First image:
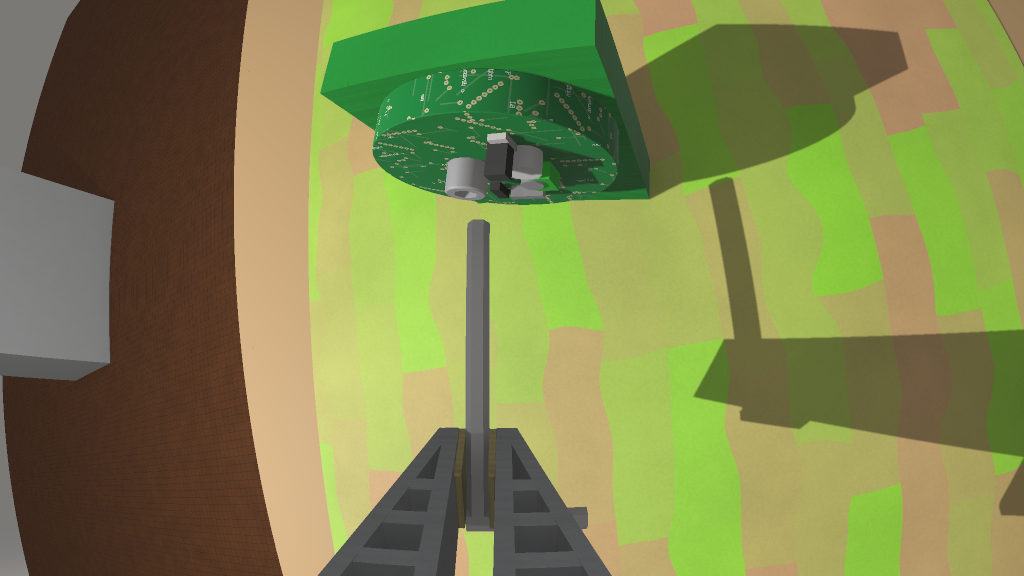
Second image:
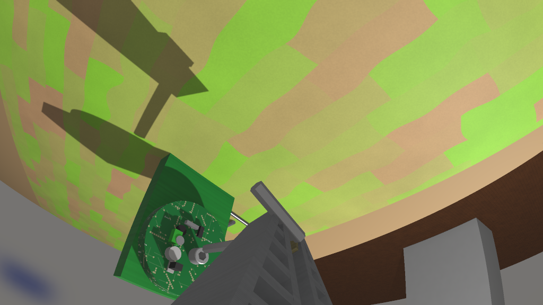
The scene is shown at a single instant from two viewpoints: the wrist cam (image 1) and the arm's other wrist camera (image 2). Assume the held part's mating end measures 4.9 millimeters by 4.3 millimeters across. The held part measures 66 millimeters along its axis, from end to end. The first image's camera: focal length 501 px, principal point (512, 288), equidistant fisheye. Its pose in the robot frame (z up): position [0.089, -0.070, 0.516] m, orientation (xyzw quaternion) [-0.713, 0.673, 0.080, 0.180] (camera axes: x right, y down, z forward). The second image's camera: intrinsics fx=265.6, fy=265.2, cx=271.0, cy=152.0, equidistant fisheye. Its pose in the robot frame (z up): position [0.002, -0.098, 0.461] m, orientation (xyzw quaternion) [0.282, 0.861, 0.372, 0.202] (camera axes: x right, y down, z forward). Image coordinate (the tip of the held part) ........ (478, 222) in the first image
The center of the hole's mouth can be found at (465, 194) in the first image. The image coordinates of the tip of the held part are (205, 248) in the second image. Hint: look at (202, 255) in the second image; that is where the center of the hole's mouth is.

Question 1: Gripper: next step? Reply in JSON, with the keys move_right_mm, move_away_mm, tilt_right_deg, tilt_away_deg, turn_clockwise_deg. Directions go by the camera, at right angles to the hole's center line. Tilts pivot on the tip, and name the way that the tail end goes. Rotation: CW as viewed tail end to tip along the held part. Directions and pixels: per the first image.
{"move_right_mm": -3.5, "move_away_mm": -1.1, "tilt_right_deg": -5, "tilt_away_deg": 6, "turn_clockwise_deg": -22}
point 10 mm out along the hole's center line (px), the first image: (460, 238)
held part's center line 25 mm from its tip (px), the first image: (477, 336)
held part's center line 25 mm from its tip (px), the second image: (232, 244)
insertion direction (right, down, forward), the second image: [-0.76, 0.33, 0.56]
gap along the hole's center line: 5.7 mm
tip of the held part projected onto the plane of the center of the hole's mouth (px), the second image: (199, 249)
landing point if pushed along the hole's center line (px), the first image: (481, 197)
